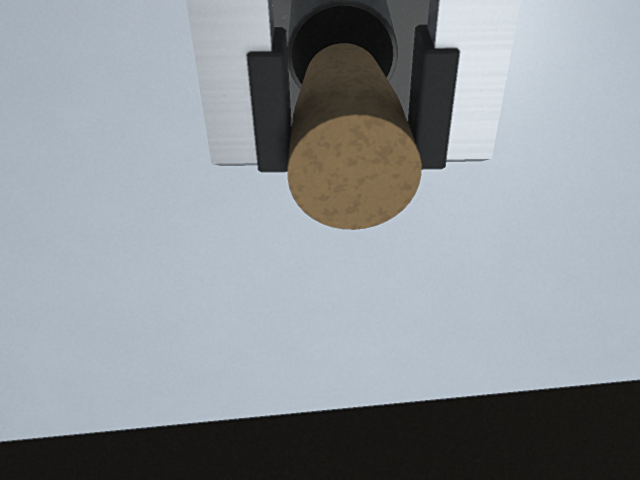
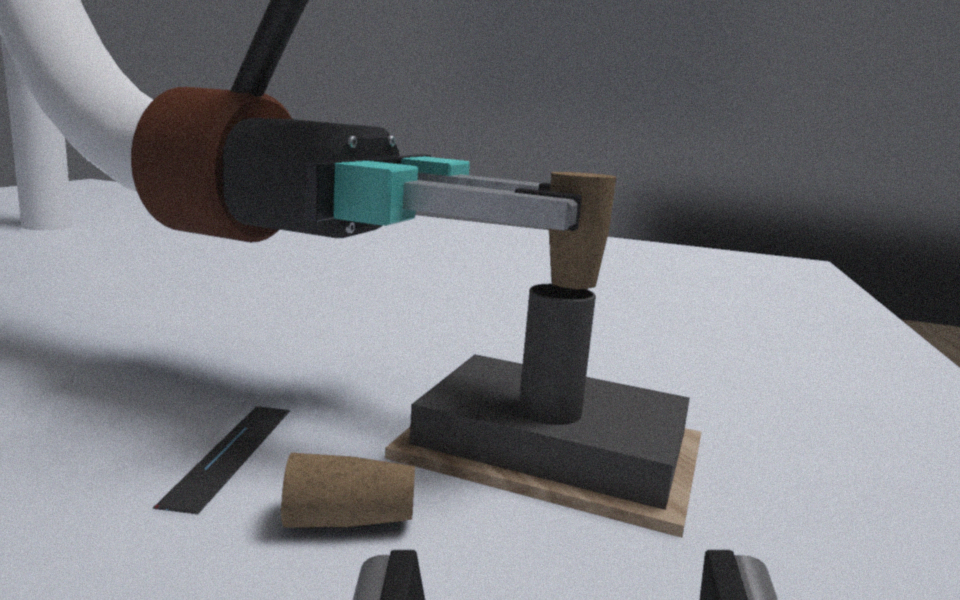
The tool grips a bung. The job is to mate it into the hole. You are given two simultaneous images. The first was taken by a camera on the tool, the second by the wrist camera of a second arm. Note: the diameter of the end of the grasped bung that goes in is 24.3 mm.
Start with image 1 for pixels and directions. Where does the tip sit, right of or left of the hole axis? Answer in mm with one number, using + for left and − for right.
0.3
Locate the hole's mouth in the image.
[342, 57]
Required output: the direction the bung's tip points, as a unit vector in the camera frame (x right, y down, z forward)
[-0.03, -0.62, 0.78]
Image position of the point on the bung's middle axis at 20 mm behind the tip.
[347, 117]
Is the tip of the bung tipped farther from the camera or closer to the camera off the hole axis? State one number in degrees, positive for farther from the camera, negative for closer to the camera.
1
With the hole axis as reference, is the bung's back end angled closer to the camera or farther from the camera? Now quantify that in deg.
1° closer
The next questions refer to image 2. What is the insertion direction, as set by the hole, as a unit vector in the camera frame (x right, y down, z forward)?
[-0.07, 0.96, 0.25]
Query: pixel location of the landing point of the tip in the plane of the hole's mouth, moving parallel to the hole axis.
[572, 293]
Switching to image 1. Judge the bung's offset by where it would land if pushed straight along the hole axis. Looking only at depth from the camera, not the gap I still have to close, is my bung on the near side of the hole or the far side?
It's on the far side.
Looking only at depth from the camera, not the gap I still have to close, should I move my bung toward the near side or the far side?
Toward the near side.
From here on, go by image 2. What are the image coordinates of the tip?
[573, 283]
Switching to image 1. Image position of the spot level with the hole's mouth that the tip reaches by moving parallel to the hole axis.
[342, 73]
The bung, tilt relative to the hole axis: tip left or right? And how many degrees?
1° left
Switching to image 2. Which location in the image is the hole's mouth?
[562, 291]
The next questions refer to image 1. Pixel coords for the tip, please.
[342, 80]
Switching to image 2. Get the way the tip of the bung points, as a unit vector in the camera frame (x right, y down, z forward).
[-0.06, 0.97, 0.23]
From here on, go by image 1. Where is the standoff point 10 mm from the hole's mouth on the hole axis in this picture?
[343, 74]
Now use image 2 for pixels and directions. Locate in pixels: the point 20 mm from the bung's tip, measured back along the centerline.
[577, 235]
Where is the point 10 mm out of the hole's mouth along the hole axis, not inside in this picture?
[565, 267]
